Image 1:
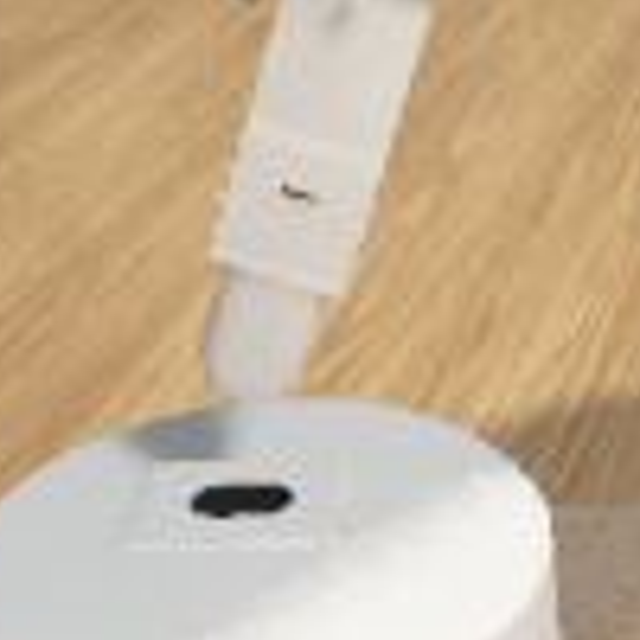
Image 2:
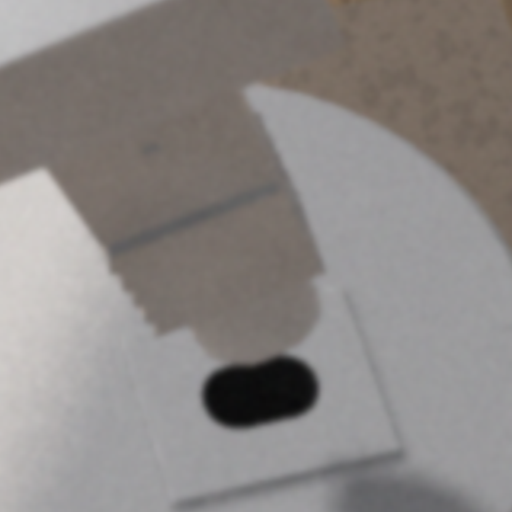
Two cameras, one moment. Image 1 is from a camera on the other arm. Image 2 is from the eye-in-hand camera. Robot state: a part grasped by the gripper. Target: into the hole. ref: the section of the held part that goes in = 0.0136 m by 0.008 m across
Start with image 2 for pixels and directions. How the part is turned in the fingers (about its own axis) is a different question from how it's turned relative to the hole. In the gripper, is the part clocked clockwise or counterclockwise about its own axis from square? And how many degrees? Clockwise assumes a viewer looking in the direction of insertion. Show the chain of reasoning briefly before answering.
Across its tip, its midline runs from (226,348) to (309,316)
Square in the fingers, that would run from (233,361) to (301,303)
So it's rolled about 22° clockwise
Answer: clockwise, 22°

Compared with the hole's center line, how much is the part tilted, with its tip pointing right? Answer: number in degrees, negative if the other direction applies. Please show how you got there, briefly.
Tip at (267,332)
50 mm back along its center line: (141,119)
If it were straight, that would be at (351,68)
The difference has a component of 184.0 px left
At about 11.73 px/mm, that's 184.0 / 11.73 = 15.7 mm
Its tail end leans asin(15.7 / 50) = 18° that way, so its tip points right
Answer: 18

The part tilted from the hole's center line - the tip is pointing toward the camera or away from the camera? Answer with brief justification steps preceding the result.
Tip at (267,332)
50 mm back along its center line: (141,119)
If it were straight, that would be at (351,68)
The difference has a component of 89.2 px toward the camera
At about 9.86 px/mm, that's 89.2 / 9.86 = 9.0 mm
Its tail end leans asin(9.0 / 50) = 10° that way, so its tip points away from the camera
Answer: away

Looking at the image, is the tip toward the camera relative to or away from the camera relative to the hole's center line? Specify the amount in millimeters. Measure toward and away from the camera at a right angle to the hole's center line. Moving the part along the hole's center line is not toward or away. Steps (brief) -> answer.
Image 2: tip at (267,332), hole at (260,391)
Image 1: tip at (241,387), hole at (241,500)
Let g be the gap along the axis, d the offset away from image 2's camera, and s the offset to the right in image 2
s ≈ -1.3 mm
In image 2 it looks 6.2 mm out along the axis: 0.45 g + 0.89 d + 0.01 s = 6.2
In image 1 it looks 13.7 mm out along the axis: 0.88 g - 0.34 d + 0.35 s = 13.7
Solving: g = 15.7 mm, d = -1.0 mm
Answer: toward, 1.0 mm

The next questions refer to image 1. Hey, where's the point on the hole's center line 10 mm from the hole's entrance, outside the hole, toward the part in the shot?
(233,429)

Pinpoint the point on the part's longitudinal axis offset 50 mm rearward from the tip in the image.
(348,33)

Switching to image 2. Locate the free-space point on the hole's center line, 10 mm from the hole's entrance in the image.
(273,352)

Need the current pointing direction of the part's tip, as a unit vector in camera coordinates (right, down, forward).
[0.29, 0.34, 0.90]

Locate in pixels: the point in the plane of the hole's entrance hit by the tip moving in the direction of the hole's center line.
(247,395)

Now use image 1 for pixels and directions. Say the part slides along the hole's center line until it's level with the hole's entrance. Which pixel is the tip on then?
(253,499)

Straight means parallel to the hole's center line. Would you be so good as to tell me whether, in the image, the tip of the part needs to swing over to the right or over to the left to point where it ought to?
It needs to swing 20° over to the right.

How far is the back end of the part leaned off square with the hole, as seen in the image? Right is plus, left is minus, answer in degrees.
20°

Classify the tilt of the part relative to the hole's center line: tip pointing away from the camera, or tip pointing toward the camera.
away

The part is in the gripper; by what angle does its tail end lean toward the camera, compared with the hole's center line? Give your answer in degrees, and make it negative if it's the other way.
6
